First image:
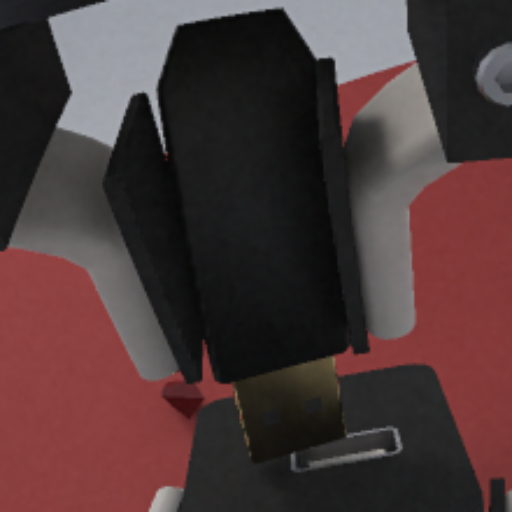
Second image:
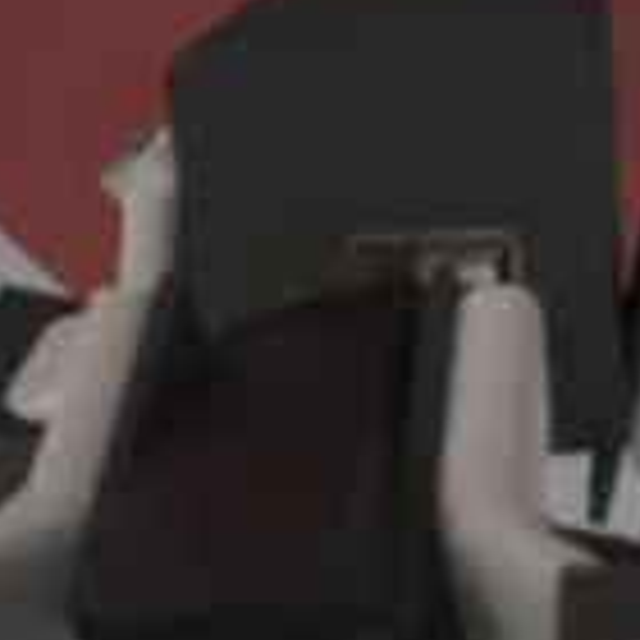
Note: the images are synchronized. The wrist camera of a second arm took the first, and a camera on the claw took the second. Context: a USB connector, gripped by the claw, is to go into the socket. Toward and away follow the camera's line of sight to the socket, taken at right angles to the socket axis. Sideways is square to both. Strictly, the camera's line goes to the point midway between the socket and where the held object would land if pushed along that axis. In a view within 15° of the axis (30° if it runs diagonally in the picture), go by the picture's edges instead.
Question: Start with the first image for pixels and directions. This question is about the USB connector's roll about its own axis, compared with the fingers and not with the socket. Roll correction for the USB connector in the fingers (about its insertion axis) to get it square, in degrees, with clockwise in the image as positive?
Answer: 13.5°
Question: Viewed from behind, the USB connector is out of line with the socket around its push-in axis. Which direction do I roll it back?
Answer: Clockwise
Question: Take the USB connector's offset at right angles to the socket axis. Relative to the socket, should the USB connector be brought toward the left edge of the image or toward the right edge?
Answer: It should be brought toward the right edge.
